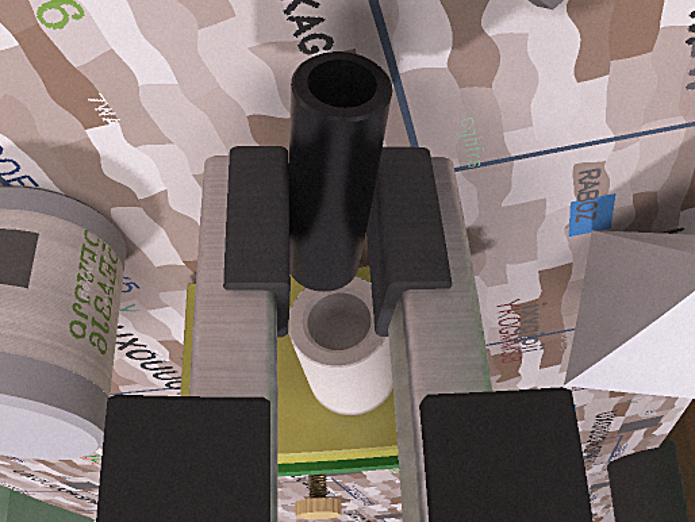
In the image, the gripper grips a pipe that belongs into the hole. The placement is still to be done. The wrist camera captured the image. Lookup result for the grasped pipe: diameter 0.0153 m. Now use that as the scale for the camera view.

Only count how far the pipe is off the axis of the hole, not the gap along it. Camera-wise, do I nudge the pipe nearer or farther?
farther
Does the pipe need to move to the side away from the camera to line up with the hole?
Yes
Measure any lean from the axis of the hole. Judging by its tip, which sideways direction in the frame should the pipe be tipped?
Right
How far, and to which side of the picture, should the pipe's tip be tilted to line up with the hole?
11° to the right
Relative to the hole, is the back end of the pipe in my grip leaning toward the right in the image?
Yes
